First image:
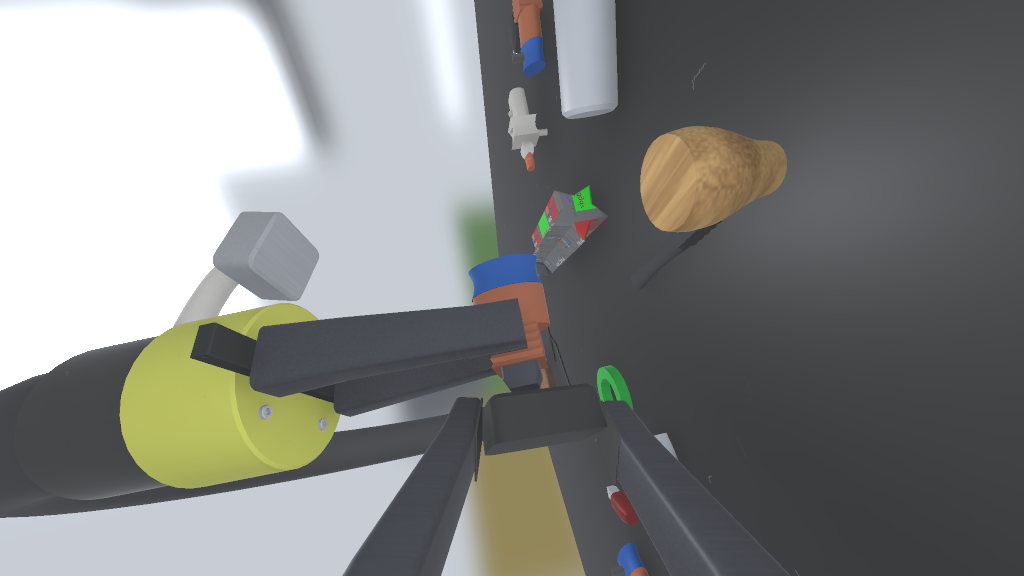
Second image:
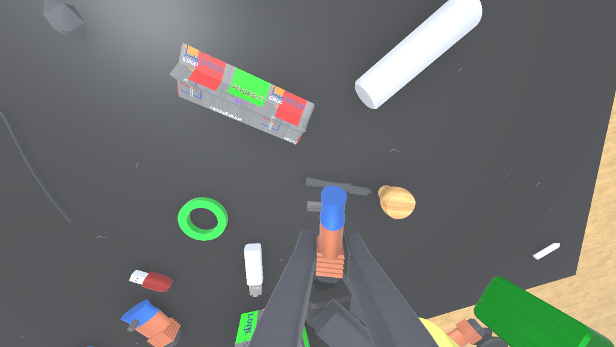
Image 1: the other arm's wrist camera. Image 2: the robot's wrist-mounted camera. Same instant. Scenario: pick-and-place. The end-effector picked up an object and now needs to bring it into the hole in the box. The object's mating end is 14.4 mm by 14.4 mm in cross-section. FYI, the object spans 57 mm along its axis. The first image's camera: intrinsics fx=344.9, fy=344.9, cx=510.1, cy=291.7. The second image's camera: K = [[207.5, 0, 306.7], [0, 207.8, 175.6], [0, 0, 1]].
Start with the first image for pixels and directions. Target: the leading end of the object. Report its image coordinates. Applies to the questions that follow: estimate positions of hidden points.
(525, 388)

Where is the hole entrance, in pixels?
(528, 398)

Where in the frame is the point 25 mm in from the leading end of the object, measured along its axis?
(514, 329)

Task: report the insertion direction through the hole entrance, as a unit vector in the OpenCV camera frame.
[0.17, 0.84, -0.51]

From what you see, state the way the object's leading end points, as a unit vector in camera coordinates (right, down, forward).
[0.17, 0.86, -0.48]

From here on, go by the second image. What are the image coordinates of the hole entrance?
(324, 279)

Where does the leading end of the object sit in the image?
(327, 276)

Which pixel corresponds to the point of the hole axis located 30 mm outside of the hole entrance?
(325, 239)

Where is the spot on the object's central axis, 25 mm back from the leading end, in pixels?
(330, 242)

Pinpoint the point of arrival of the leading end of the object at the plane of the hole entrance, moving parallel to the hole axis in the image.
(327, 280)

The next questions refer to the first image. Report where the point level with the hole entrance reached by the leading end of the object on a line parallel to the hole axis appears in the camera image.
(526, 396)

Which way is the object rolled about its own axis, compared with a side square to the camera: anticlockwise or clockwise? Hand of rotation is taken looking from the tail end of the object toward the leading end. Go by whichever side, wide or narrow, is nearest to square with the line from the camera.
clockwise

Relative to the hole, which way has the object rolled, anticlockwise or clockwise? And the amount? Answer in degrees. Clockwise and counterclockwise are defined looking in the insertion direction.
22.8° clockwise

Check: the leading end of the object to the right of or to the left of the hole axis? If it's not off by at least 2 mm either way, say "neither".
neither

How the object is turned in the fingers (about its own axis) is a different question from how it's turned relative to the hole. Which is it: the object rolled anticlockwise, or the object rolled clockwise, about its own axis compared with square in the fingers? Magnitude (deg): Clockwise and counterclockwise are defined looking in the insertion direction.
3.8° clockwise

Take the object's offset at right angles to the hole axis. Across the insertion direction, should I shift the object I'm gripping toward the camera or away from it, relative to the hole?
I should shift it away from the camera.

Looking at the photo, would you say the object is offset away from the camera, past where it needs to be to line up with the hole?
No

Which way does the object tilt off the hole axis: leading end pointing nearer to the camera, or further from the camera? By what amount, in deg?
2.3° further

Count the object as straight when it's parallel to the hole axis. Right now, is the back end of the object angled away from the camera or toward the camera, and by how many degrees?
Toward the camera, 2.3 degrees
